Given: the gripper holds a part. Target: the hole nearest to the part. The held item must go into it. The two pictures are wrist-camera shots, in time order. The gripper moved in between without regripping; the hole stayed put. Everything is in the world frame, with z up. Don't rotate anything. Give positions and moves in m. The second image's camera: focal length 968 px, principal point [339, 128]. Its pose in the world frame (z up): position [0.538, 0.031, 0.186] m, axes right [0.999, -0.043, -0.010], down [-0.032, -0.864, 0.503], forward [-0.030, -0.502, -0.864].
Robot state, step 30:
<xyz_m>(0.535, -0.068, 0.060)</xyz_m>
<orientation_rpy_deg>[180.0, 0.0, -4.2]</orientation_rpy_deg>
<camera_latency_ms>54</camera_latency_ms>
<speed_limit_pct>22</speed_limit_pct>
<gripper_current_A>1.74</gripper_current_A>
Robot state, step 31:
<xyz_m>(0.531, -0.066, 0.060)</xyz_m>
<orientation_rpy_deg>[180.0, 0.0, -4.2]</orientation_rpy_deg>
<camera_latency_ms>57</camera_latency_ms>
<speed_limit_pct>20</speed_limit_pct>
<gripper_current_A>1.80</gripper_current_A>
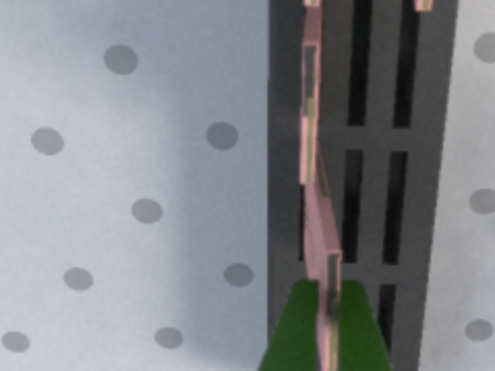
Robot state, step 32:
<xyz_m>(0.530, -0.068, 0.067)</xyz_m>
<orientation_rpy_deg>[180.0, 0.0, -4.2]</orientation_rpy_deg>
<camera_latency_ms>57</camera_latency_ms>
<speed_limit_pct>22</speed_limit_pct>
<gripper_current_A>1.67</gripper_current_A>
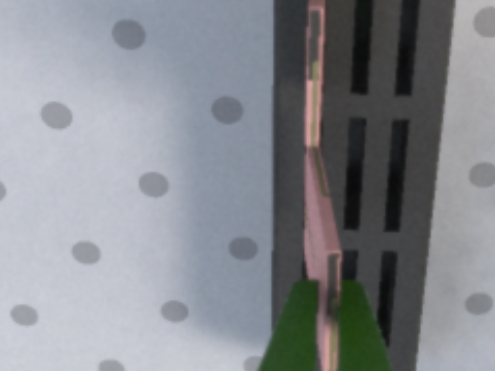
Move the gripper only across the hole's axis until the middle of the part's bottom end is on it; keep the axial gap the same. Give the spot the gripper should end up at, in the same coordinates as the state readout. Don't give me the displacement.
(0.530, -0.068, 0.067)
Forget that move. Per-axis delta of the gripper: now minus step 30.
(-0.005, 0.000, 0.007)
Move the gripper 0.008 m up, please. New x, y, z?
(0.530, -0.068, 0.075)
